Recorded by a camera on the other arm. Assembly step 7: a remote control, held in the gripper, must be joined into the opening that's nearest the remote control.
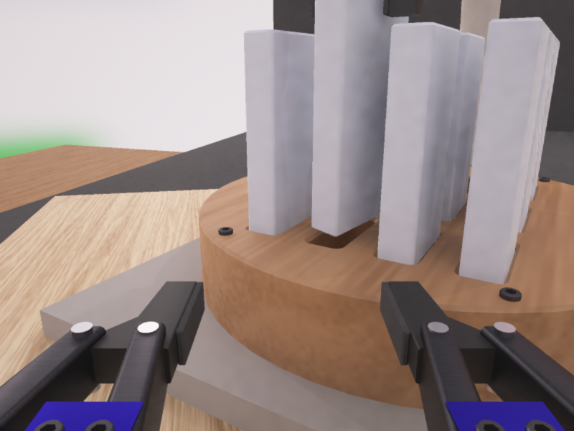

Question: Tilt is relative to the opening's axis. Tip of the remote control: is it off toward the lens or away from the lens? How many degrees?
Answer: Away from the lens, 5°

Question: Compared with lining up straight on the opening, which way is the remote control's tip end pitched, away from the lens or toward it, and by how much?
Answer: Away from the lens, 5°

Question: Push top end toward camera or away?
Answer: away

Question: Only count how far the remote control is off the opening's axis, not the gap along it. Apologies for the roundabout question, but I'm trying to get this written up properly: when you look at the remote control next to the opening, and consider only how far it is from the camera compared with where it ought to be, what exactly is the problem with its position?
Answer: It's too far from the camera

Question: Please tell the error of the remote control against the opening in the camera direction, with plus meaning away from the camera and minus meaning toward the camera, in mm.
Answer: +2.4 mm

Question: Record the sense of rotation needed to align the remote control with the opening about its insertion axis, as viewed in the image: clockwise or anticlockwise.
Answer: anticlockwise

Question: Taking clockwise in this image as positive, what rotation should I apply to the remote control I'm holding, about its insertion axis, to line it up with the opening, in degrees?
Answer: -14°

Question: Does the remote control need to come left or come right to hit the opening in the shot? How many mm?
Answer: Left, 4.0 mm

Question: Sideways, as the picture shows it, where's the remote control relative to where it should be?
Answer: Too far right

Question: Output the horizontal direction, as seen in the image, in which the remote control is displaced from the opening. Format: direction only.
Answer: right
